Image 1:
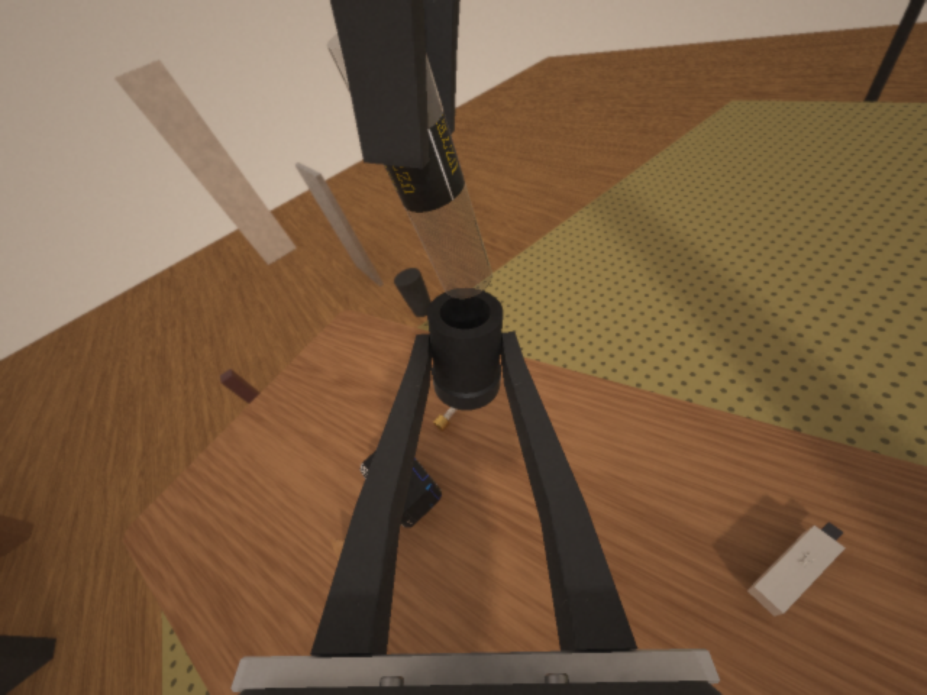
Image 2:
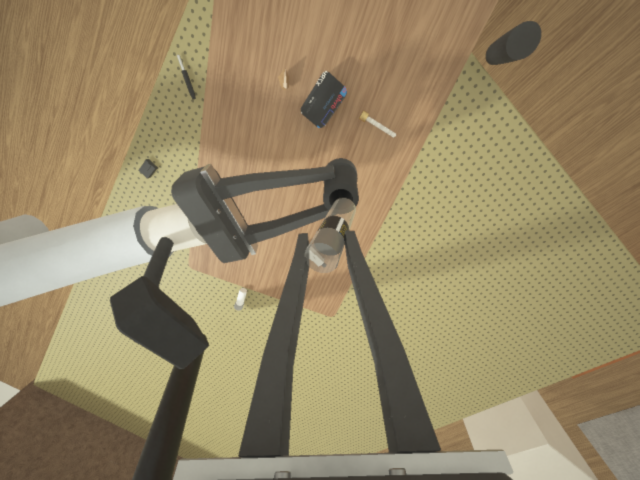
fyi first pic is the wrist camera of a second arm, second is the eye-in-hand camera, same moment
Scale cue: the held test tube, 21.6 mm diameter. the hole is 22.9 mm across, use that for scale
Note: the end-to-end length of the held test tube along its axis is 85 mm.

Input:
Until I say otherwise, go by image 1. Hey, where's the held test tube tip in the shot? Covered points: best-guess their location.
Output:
(467, 280)
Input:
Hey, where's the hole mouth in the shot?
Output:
(465, 311)
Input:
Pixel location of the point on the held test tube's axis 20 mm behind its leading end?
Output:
(453, 243)
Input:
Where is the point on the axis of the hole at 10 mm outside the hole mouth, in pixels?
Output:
(464, 293)
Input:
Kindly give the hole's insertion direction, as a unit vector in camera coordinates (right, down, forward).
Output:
[0.02, 0.68, 0.74]
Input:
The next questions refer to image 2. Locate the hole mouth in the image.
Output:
(340, 199)
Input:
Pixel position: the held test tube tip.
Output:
(344, 209)
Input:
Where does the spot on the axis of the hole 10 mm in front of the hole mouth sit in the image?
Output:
(340, 205)
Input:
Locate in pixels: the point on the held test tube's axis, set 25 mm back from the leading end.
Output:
(339, 219)
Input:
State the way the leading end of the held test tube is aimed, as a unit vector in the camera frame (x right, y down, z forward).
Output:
[0.25, -0.46, 0.85]
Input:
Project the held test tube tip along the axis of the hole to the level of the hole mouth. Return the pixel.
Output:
(343, 200)
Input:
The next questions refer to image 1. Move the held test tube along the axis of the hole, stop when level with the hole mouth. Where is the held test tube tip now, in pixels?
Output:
(468, 307)
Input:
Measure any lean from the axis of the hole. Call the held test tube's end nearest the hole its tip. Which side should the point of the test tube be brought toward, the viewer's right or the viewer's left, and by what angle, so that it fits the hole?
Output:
The viewer's left, 15°
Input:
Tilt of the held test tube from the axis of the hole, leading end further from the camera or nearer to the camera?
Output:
further
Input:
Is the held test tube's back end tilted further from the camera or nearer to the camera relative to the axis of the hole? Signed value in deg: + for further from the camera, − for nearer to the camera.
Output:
-8
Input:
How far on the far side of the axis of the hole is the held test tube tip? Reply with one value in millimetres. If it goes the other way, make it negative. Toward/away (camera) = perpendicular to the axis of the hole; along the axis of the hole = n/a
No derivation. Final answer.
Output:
3
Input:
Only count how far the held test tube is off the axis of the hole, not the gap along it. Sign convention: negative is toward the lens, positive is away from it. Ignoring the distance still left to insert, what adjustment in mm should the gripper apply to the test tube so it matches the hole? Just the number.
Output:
-3
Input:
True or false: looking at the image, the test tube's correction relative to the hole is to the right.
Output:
False
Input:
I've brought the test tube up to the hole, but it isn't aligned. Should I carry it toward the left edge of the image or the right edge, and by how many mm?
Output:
The left edge, 1 mm
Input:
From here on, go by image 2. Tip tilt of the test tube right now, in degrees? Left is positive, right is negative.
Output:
-10°
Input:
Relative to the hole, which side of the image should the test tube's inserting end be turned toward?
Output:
Left
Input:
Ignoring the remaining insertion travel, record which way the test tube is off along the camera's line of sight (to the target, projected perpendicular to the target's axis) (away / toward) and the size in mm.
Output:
Away, 1 mm
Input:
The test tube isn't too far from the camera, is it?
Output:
Yes, it is.
